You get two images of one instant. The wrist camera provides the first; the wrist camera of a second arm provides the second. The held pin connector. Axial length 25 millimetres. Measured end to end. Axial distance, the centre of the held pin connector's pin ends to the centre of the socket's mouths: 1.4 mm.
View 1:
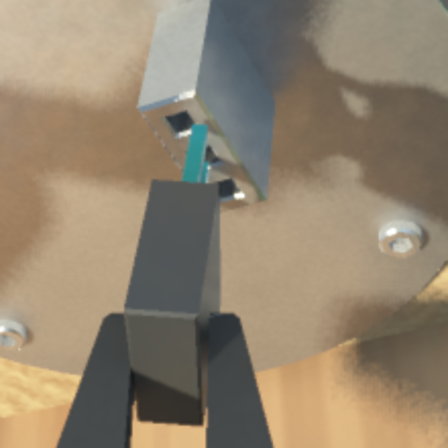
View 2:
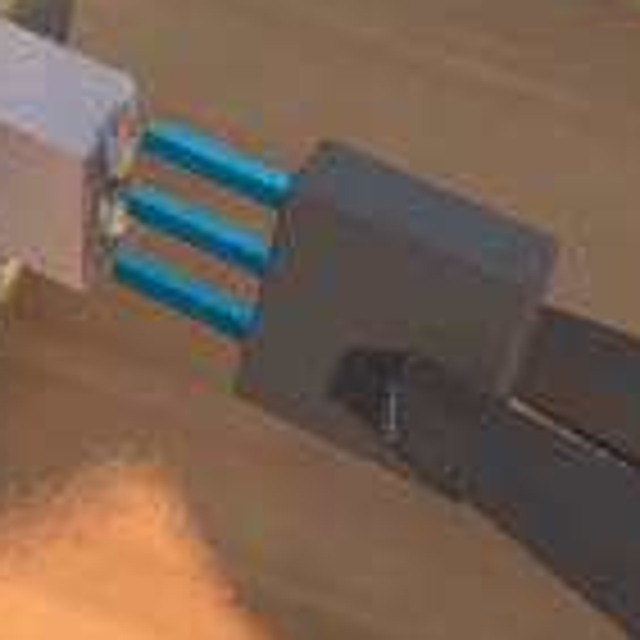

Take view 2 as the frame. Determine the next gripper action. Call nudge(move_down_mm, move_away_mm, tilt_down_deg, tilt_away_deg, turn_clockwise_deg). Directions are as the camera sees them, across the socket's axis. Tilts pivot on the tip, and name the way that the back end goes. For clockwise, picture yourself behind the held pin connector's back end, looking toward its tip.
nudge(0.0, 0.2, 0, 1, -25)
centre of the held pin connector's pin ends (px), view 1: x=201, y=167
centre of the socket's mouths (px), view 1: x=204, y=158
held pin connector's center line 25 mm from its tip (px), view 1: x=166, y=369
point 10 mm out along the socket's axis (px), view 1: x=193, y=230
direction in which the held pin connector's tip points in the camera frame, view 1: [0.09, -0.70, 0.71]
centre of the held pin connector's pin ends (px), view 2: x=131, y=199
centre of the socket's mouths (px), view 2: x=111, y=190
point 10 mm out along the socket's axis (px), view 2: x=255, y=257
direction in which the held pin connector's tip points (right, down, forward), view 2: [-0.87, -0.35, 0.35]
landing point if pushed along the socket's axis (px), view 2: x=111, y=190
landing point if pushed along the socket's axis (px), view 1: x=203, y=157
